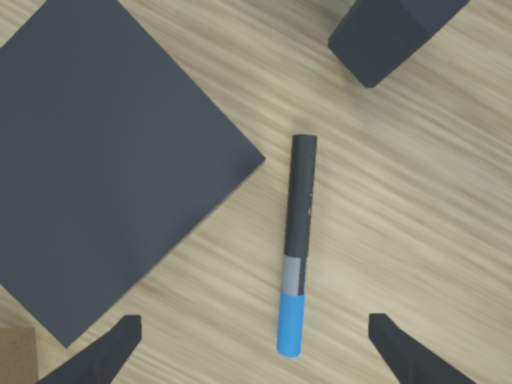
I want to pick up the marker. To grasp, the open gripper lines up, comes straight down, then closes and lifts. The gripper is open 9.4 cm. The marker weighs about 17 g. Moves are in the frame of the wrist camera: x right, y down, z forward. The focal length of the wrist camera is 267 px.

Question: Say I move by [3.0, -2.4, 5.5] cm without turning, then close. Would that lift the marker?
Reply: No.

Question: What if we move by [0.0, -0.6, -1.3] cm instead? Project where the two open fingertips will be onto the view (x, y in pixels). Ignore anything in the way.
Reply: [127, 329] and [381, 327]

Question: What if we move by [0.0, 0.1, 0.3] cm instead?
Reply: [145, 326] and [364, 325]

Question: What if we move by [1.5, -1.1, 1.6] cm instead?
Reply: [188, 287] and [386, 285]

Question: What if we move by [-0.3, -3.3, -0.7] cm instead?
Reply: [126, 251] and [366, 249]

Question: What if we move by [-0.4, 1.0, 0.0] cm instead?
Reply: [133, 351] and [359, 349]

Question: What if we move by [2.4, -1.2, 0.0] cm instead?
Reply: [200, 298] and [426, 297]
